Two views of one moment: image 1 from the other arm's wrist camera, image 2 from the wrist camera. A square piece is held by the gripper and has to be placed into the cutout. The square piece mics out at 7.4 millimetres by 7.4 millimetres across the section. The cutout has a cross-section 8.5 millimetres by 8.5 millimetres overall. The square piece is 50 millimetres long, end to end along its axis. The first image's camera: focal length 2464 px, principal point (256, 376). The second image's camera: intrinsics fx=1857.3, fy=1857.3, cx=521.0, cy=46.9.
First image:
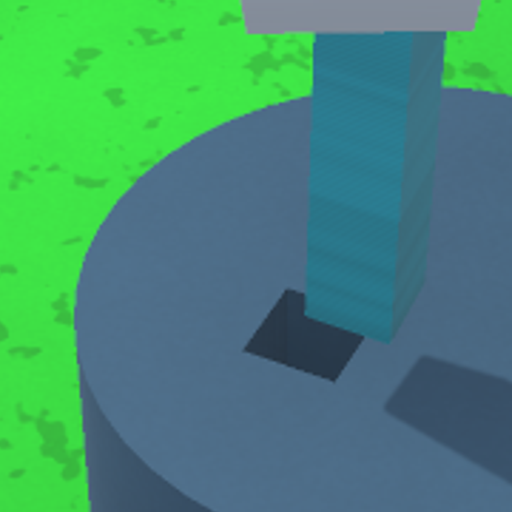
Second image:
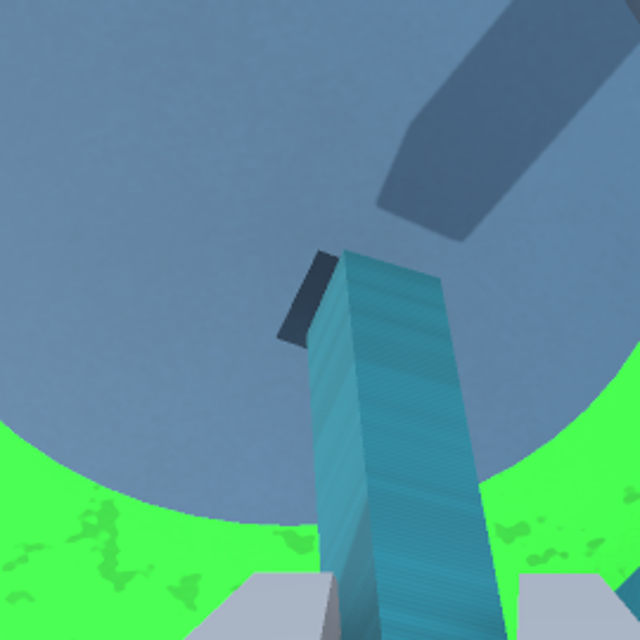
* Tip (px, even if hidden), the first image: (364, 303)
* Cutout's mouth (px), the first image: (310, 334)
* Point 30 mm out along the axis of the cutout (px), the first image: (313, 46)
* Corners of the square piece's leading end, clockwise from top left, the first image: (344, 265), (416, 289), (386, 342), (313, 317)
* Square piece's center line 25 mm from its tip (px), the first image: (378, 75)
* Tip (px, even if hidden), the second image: (373, 302)
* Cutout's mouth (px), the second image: (348, 313)
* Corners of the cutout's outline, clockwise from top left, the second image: (318, 249), (422, 287), (377, 373), (275, 337)
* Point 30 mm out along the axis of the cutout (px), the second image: (335, 580)
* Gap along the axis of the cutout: 6 mm
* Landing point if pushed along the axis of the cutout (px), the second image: (374, 262)
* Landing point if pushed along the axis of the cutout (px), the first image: (363, 352)
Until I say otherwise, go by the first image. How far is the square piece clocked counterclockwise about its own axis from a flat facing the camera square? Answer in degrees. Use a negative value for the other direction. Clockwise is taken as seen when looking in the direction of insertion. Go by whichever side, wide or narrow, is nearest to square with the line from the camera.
-20
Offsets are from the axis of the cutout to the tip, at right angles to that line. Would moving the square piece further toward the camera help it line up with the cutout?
No
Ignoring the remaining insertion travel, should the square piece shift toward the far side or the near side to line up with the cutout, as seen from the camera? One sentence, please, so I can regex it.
It should shift toward the far side.
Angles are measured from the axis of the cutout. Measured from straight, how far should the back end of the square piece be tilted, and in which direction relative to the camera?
5°, away from the camera
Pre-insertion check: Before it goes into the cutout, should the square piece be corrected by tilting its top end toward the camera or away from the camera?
Its top end should be tilted 5° away from the camera.
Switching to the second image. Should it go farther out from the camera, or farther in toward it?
Farther out from the camera, 5 mm.
